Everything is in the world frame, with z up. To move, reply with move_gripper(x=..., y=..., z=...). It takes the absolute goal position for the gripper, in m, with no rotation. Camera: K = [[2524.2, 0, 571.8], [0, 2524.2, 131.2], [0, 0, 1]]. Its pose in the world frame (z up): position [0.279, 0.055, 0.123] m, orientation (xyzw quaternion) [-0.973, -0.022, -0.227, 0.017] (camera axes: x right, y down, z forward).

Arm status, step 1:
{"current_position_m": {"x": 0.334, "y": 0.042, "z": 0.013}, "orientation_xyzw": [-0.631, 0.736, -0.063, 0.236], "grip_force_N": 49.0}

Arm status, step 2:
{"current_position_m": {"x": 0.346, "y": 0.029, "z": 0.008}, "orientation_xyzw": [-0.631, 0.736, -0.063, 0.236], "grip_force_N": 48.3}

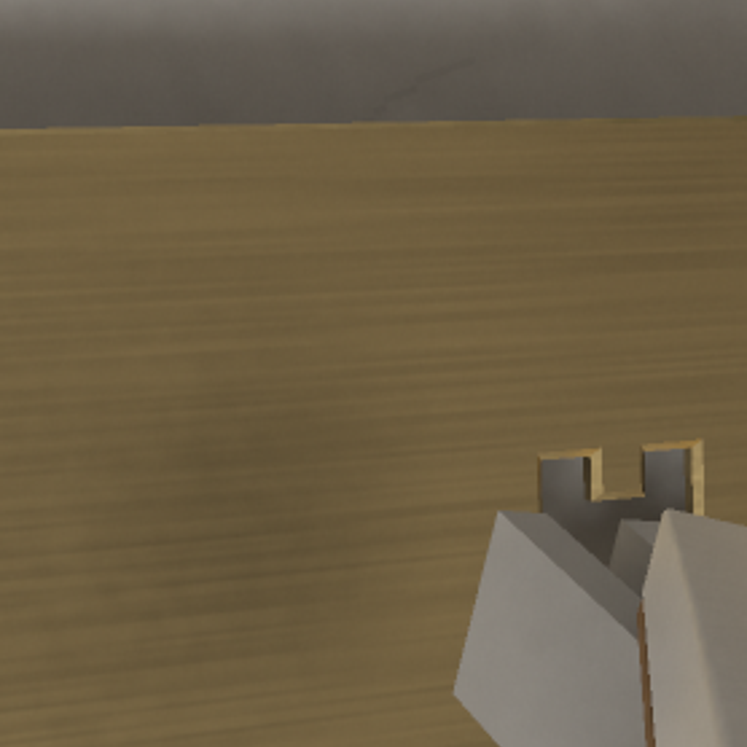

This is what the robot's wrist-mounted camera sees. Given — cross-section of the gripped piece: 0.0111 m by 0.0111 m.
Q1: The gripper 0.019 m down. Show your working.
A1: Now at {"x": 0.346, "y": 0.029, "z": 0.008}
Move by {"x": 0.000, "y": 0.000, "z": -0.019}
x: 0.346 + 0.000 = 0.346
y: 0.029 + 0.000 = 0.029
z: 0.008 - 0.019 = -0.011
Answer: move_gripper(x=0.346, y=0.029, z=-0.011)
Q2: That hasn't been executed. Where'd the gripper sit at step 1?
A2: {"x": 0.334, "y": 0.042, "z": 0.013}
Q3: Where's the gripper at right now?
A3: {"x": 0.346, "y": 0.029, "z": 0.008}
